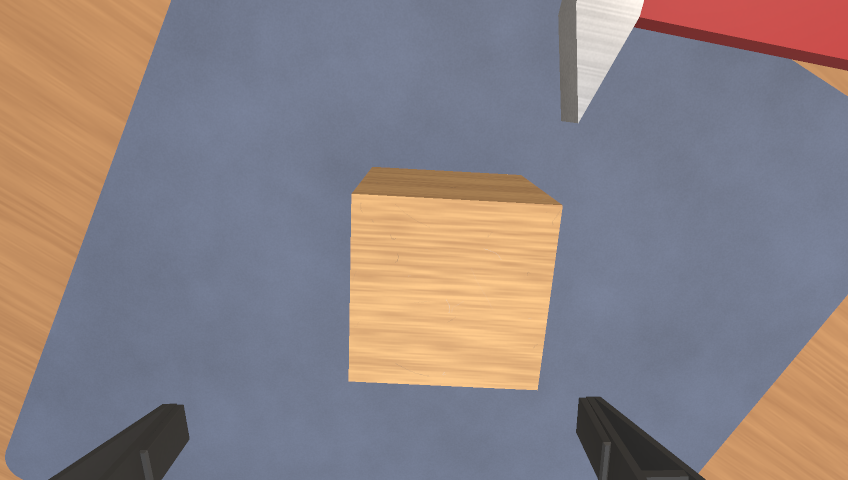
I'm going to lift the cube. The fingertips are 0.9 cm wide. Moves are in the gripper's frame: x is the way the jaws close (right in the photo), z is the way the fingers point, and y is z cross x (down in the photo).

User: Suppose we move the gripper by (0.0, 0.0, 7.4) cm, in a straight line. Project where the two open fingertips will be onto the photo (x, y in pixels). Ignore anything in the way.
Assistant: (281, 294) and (514, 290)

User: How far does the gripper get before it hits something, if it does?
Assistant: About 4.3 cm

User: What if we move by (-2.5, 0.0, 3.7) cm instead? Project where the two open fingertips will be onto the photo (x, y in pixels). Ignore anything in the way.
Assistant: (161, 343) and (454, 338)

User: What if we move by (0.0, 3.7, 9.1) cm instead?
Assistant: (300, 360) and (504, 357)

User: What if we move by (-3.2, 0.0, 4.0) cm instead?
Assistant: (143, 339) and (430, 334)

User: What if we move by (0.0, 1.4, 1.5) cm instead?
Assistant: (223, 430) and (554, 425)
